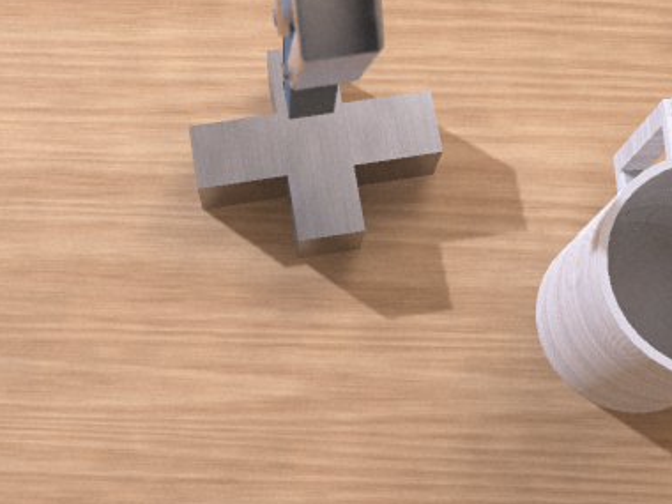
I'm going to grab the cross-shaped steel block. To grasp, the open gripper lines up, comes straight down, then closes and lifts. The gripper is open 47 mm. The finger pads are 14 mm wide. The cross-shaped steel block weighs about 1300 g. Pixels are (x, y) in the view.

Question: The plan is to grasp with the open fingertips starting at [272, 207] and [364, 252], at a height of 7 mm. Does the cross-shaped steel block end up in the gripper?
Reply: No
